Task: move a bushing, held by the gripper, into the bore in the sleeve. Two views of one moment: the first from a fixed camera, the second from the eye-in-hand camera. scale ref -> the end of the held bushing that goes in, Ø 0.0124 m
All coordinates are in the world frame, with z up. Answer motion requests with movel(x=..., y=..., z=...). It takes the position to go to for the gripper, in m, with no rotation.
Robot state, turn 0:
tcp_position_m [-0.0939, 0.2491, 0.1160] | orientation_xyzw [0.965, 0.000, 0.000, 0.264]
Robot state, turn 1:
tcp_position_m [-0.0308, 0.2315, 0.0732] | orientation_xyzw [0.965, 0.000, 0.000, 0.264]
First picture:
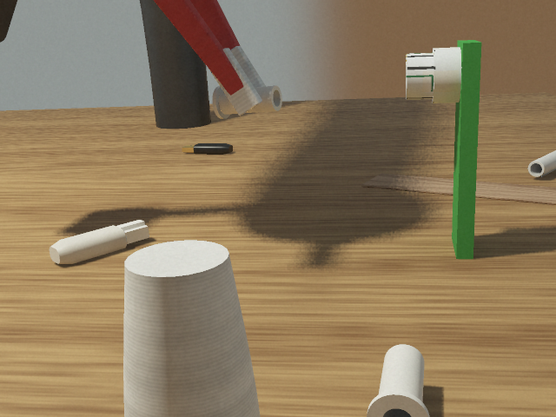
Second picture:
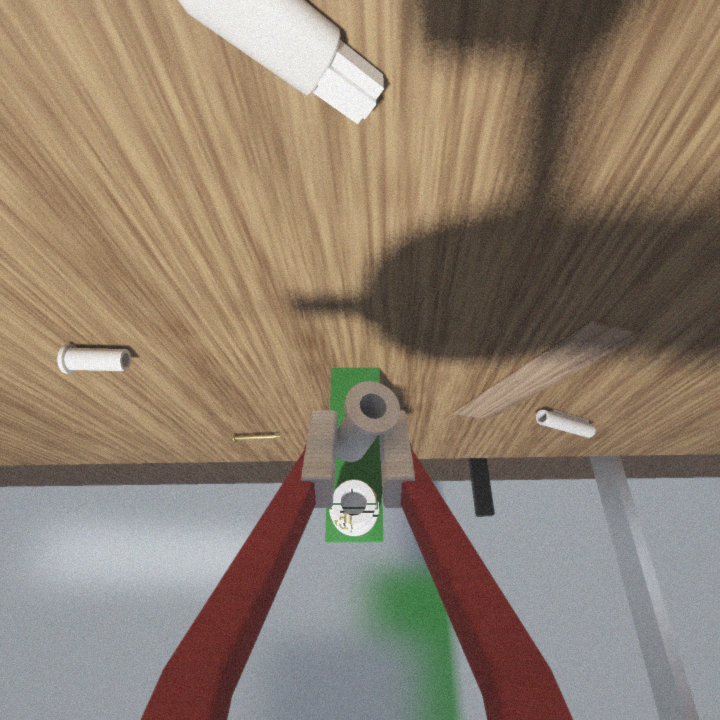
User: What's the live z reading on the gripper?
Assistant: 0.0732
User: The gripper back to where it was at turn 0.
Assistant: movel(x=-0.0939, y=0.2491, z=0.1160)
